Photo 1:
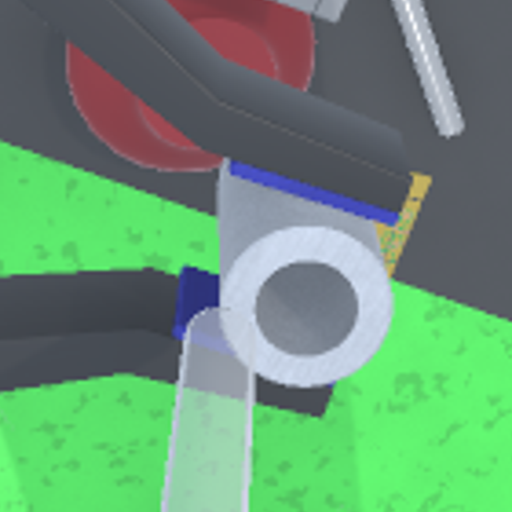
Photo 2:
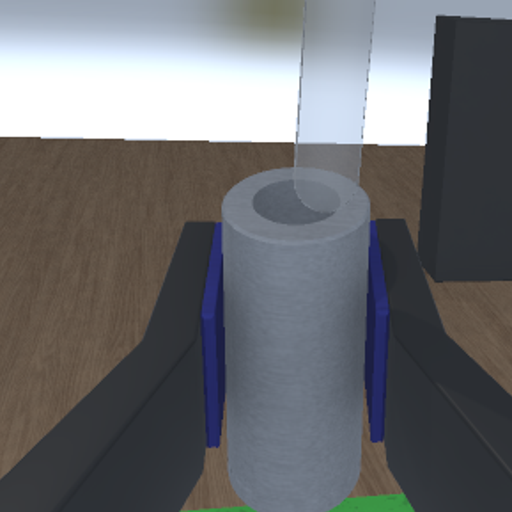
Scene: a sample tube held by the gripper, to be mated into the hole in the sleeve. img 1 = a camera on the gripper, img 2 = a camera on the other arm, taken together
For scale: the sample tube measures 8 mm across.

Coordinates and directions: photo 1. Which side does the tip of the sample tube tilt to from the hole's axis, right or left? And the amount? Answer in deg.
right, 3°

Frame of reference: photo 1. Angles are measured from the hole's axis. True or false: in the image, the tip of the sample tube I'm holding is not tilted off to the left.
True

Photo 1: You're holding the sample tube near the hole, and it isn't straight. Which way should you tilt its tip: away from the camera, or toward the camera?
away

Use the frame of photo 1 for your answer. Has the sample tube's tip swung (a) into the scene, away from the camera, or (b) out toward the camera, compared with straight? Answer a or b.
b

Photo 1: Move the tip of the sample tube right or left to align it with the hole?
right
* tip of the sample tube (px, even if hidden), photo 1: (221, 327)
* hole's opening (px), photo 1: (306, 309)
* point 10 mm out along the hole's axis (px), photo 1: (311, 344)
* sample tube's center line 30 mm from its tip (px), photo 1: (209, 461)
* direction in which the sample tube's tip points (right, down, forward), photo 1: [0.00, -0.36, 0.93]
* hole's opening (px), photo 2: (296, 201)
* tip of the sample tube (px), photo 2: (323, 207)
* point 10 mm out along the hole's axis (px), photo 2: (297, 133)
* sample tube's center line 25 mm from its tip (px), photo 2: (338, 16)
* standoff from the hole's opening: 4.5 mm
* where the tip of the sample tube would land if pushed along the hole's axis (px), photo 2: (323, 238)
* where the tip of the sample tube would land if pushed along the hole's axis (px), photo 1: (221, 311)
